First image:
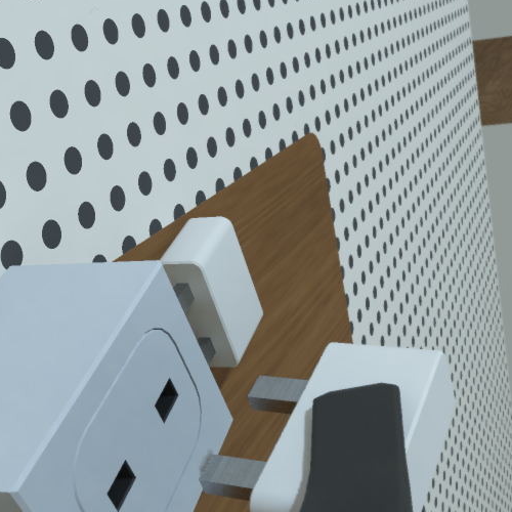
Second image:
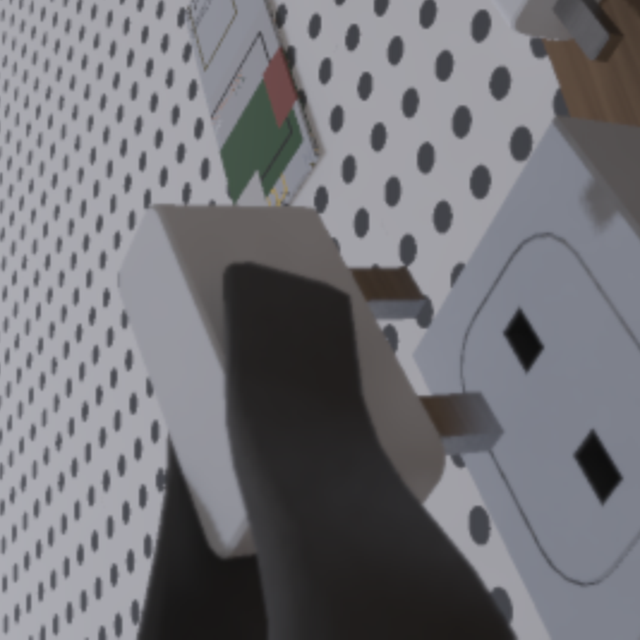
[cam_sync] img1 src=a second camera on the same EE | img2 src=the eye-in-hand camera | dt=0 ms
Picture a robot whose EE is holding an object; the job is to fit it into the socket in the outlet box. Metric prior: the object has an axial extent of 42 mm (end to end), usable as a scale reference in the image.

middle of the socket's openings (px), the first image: (145, 440)
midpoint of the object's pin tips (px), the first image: (231, 430)
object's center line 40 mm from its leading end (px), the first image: (414, 454)
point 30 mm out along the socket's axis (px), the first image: (277, 447)
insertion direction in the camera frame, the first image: [-0.94, 0.06, 0.34]
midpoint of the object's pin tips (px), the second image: (449, 353)
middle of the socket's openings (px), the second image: (558, 400)
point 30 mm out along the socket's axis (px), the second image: (376, 394)
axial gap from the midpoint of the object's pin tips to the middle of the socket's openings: 17.1 mm
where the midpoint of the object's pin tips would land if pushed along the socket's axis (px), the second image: (548, 358)
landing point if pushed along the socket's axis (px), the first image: (160, 427)
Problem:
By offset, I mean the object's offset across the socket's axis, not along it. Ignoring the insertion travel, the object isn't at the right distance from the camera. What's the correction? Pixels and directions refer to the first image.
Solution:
Bring it closer to the camera.
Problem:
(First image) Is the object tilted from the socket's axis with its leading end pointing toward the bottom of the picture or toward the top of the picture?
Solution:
up
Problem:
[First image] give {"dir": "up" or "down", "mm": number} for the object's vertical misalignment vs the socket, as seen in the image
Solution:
{"dir": "up", "mm": 2.8}
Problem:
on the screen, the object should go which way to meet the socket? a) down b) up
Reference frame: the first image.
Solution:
a
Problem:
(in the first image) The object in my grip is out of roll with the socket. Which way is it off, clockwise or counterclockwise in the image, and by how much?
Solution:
Clockwise, by 2°.
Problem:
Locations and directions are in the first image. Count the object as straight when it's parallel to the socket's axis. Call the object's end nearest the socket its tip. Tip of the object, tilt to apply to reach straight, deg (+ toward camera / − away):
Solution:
4°
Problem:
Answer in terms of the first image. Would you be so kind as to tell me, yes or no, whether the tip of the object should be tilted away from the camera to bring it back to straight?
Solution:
No
